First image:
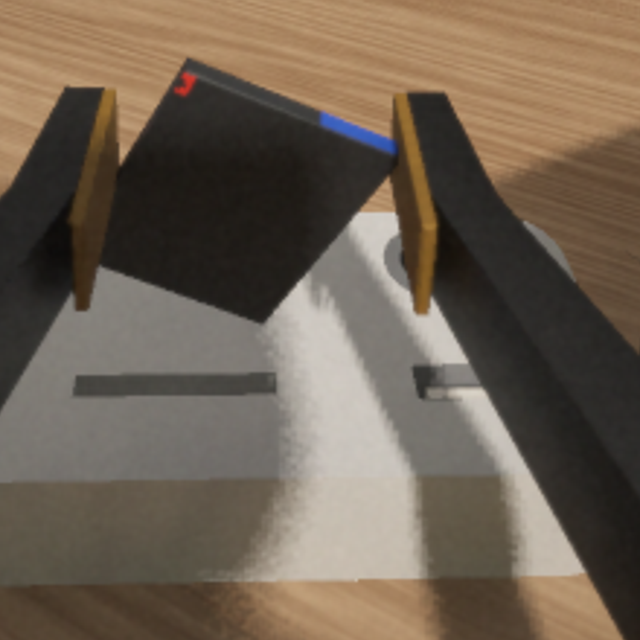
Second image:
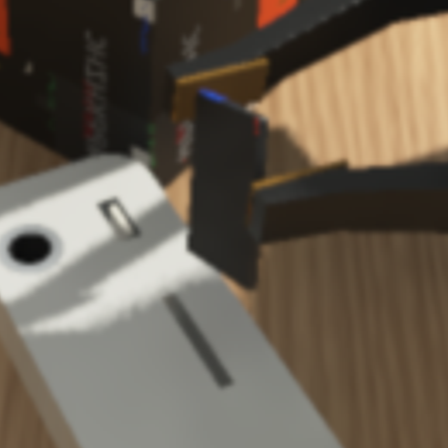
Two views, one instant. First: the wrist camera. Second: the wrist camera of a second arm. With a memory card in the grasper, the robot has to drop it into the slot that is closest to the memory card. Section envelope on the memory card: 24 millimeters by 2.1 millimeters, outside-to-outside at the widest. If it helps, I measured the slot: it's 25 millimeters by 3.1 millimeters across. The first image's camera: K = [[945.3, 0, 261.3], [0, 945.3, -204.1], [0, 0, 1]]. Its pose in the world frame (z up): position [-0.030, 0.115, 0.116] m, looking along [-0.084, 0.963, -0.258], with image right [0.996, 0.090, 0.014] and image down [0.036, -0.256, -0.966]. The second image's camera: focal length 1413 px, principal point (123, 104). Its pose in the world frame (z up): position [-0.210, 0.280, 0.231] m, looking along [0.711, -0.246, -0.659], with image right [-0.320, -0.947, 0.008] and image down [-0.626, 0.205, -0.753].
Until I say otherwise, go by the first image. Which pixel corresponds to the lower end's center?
(168, 283)
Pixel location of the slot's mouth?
(175, 384)
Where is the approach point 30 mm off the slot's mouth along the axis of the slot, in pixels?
(173, 174)
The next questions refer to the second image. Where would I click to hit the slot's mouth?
(196, 339)
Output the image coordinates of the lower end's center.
(220, 270)
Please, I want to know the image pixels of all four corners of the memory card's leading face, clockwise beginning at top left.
(185, 251), (195, 250), (256, 290), (246, 291)
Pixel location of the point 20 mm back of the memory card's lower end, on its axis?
(226, 167)
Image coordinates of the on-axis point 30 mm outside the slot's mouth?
(204, 232)
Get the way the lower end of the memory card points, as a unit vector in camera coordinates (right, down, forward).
[-0.05, 0.98, 0.21]
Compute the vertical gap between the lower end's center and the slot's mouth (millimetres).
18.4
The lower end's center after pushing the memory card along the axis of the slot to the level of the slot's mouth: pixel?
(215, 334)
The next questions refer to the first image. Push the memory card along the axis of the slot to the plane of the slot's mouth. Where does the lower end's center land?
(170, 411)
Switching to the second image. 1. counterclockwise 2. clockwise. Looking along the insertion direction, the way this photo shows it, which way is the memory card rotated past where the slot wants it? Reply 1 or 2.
2
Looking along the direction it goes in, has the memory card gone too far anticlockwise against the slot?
No
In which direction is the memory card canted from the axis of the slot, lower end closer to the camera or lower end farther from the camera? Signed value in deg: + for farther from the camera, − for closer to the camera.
-29
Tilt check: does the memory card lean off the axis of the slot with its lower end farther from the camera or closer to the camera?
closer
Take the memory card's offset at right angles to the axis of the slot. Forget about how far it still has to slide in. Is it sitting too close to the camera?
No
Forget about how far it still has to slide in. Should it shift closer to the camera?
Yes
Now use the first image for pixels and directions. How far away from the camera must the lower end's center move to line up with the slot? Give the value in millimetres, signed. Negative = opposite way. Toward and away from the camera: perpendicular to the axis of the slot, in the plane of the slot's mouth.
+3.7
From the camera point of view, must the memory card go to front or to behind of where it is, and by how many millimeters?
To behind, 3.7 mm
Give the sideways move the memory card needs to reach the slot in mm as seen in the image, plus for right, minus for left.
+0.7 mm
